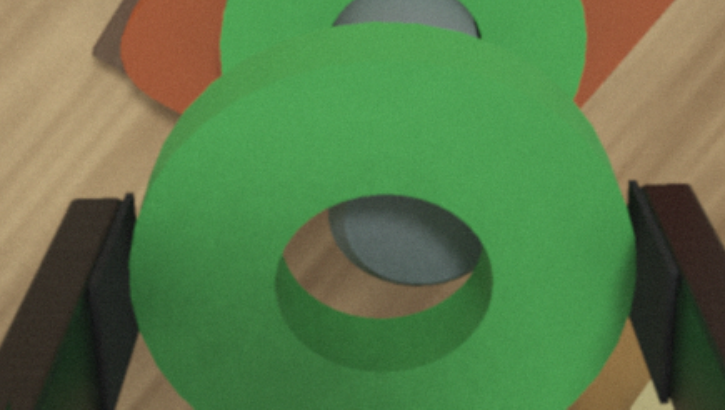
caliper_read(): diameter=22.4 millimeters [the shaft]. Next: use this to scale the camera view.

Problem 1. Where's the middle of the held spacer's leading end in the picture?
[382, 235]
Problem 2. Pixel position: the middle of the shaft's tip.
[422, 220]
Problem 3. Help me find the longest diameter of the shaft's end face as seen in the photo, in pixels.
156 px
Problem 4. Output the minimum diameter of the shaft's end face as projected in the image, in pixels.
128 px
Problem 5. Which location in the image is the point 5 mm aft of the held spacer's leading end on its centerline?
[383, 261]
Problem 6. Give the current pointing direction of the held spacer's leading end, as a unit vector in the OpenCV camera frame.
[-0.03, -0.42, 0.91]
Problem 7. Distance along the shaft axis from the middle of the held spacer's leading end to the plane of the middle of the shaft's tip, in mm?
3 mm
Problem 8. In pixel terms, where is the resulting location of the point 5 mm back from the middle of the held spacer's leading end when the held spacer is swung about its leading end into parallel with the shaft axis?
[384, 262]
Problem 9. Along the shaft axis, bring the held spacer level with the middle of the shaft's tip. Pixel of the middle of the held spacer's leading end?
[382, 223]
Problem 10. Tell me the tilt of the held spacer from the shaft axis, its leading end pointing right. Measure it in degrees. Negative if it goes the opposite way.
1
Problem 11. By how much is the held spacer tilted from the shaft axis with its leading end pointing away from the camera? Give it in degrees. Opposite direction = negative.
1
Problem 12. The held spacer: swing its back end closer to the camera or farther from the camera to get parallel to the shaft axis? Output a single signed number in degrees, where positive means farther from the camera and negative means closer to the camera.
1
